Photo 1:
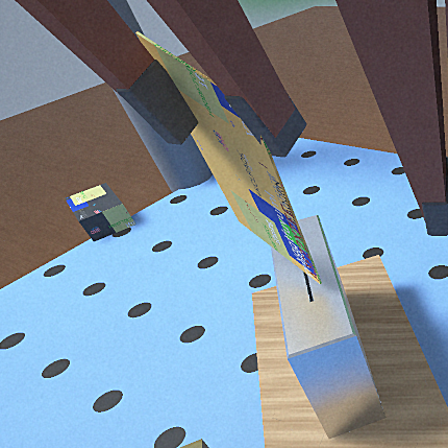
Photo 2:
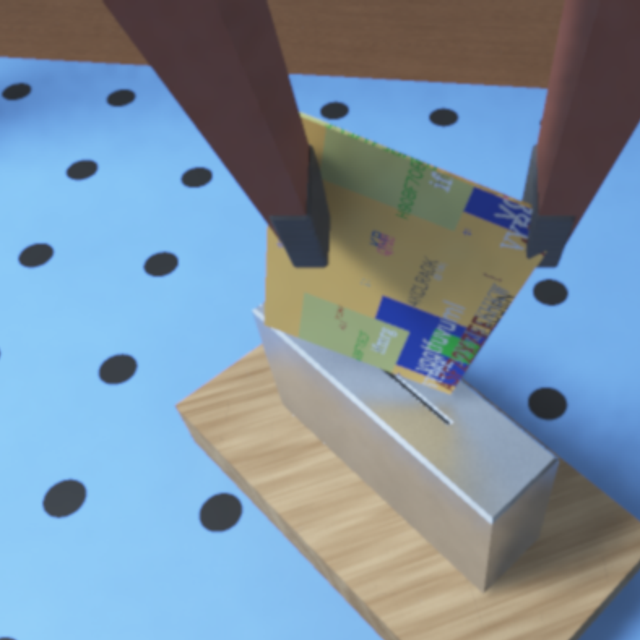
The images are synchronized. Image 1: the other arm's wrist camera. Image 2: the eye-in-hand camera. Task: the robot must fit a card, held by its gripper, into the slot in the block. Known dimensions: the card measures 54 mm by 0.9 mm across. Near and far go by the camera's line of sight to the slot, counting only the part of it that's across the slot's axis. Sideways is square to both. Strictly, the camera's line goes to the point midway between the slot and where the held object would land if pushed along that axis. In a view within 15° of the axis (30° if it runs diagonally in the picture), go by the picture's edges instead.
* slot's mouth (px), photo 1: (303, 266)
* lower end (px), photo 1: (278, 251)
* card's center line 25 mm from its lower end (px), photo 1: (260, 212)
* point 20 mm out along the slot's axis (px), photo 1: (288, 229)
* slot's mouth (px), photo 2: (382, 366)
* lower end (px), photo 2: (358, 359)
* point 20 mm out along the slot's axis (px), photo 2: (377, 323)
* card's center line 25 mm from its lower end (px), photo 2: (371, 319)
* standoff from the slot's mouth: 10.6 mm
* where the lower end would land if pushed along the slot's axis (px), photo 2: (362, 381)
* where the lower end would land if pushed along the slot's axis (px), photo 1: (287, 270)
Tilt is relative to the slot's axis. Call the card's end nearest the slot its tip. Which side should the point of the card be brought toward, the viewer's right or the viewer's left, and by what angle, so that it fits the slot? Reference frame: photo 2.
The viewer's right, 11°
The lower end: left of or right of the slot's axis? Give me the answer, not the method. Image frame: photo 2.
left
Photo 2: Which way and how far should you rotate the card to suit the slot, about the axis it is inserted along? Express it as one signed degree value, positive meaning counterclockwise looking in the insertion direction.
-29°
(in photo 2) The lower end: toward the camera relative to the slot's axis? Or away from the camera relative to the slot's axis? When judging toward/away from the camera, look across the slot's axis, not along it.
toward
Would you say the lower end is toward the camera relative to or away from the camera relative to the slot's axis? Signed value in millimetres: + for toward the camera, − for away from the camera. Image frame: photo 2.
4.0
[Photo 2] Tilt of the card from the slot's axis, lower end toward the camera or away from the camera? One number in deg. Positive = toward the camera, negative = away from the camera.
-14
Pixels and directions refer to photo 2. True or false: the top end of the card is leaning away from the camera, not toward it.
False
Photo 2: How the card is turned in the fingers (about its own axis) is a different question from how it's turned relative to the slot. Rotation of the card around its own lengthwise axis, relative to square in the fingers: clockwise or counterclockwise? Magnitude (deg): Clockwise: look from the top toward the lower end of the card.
17 degrees clockwise
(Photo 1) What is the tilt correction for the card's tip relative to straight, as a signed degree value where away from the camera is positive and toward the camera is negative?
-18°
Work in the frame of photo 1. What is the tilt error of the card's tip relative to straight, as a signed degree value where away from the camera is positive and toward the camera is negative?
+18°
